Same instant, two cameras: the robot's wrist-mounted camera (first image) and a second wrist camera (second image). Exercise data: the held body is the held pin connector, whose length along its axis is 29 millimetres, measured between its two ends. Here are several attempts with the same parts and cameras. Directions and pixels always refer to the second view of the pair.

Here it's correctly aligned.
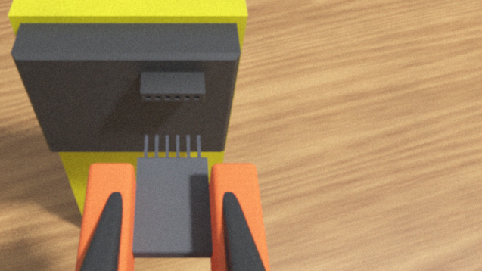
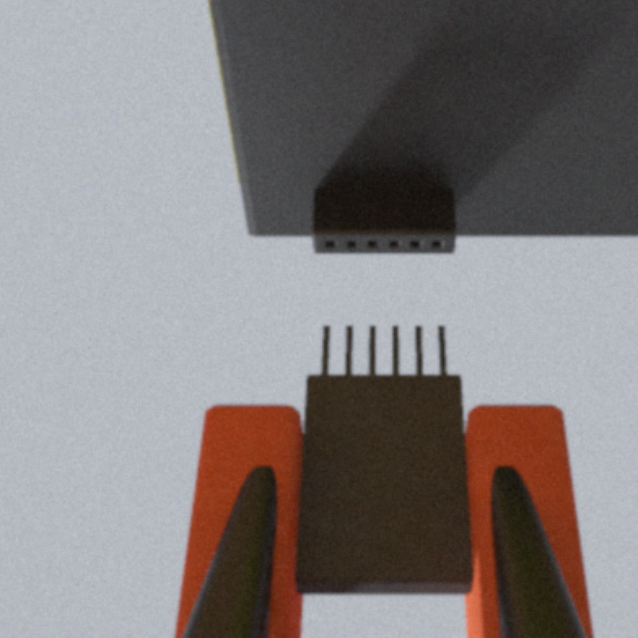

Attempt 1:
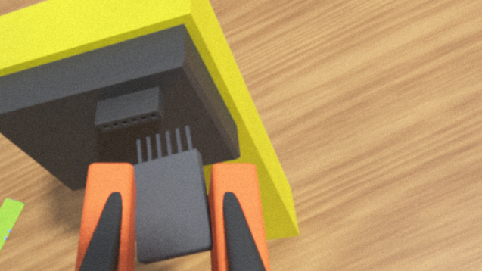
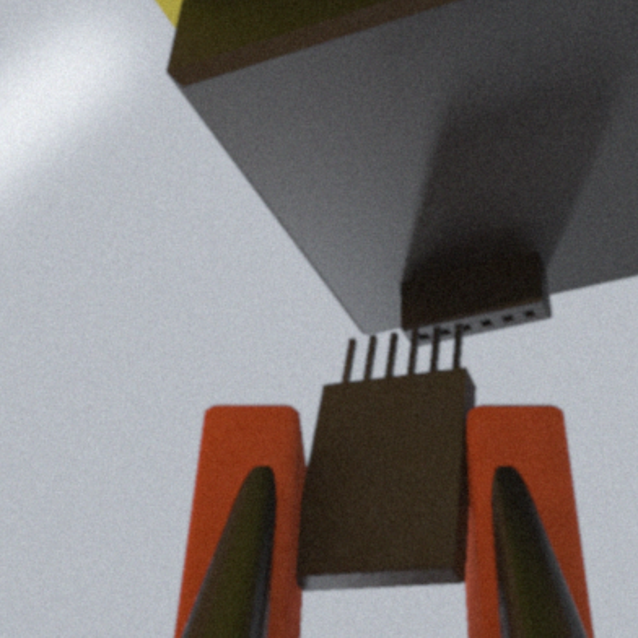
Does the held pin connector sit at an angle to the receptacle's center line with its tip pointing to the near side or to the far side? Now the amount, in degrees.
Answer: far side, 5 deg
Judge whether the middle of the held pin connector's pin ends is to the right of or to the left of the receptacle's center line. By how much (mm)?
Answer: left, 8 mm
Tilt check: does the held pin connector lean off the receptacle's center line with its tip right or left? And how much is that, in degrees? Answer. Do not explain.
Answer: right, 6 deg
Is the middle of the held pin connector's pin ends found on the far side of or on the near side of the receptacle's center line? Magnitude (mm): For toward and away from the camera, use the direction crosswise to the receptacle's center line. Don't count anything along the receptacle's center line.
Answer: near side, 2 mm
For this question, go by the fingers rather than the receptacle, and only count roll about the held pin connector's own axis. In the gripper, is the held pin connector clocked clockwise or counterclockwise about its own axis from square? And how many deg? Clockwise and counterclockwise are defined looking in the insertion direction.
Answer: counterclockwise, 20 deg
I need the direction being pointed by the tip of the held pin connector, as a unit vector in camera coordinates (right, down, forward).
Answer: [0.12, -0.69, 0.71]
